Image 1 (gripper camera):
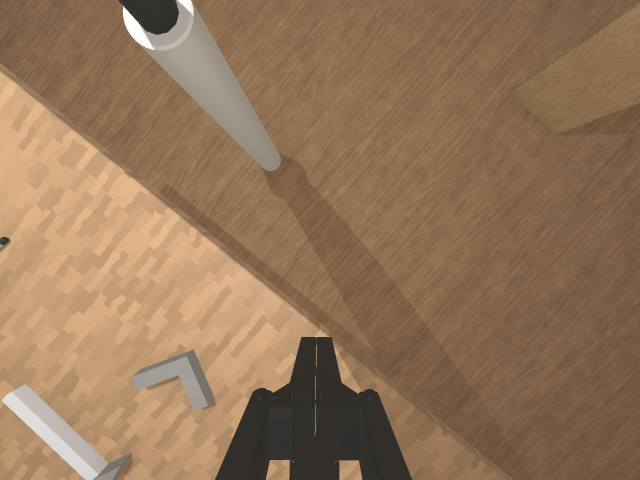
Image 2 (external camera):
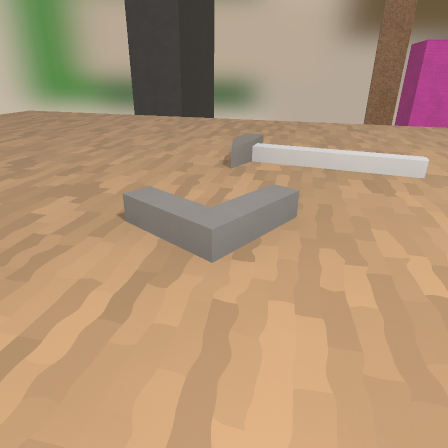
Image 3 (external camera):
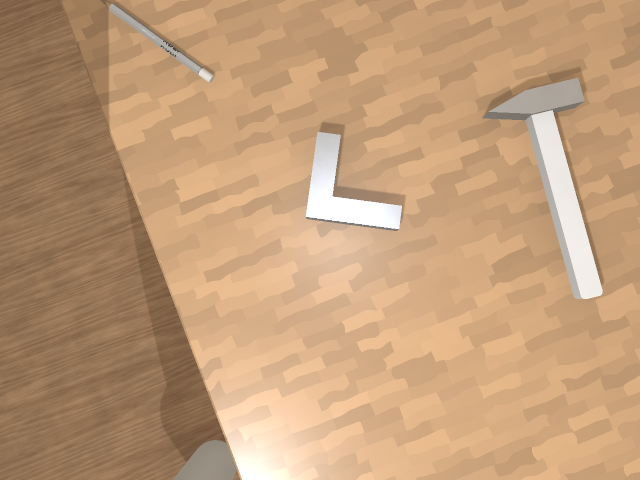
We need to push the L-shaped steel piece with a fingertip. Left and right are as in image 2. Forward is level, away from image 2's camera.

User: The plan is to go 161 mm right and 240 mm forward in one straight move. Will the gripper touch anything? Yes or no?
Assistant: No
